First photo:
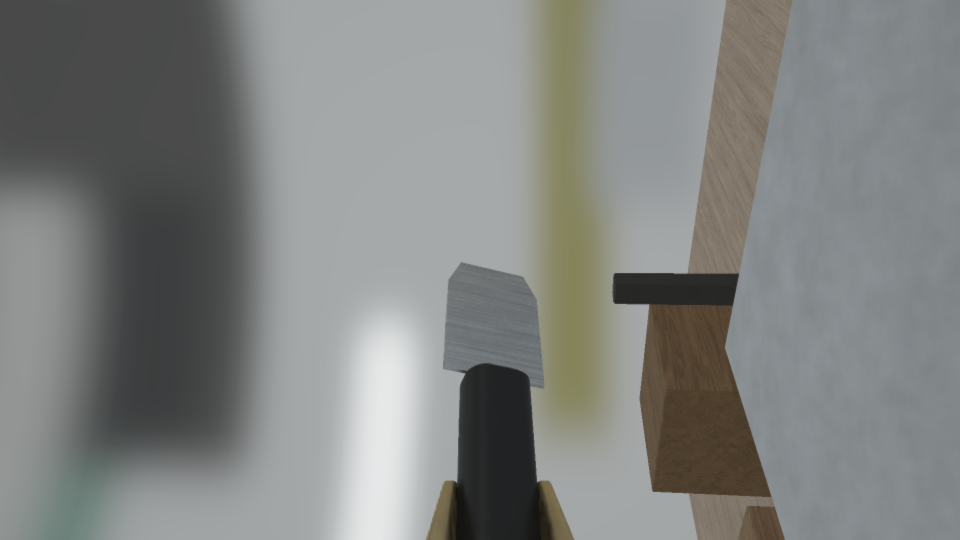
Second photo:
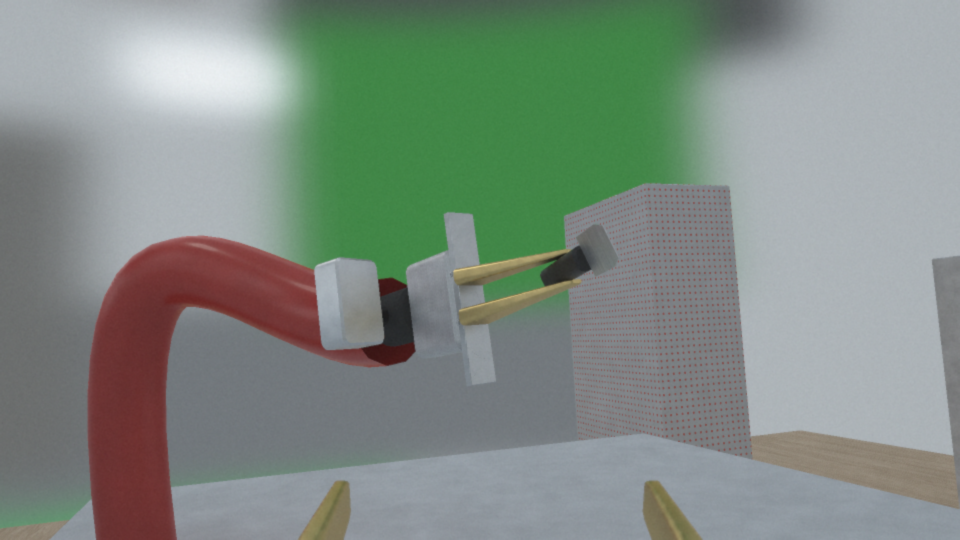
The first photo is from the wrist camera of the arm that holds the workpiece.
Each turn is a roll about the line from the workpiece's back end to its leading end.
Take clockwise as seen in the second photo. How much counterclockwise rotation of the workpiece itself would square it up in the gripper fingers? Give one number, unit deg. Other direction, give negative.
-18
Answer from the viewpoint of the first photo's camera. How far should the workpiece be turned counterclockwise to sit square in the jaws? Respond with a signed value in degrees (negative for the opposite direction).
18
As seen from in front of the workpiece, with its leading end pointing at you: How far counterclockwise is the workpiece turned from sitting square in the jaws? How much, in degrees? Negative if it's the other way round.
18
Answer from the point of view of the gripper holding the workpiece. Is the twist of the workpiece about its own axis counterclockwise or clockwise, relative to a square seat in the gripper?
Clockwise
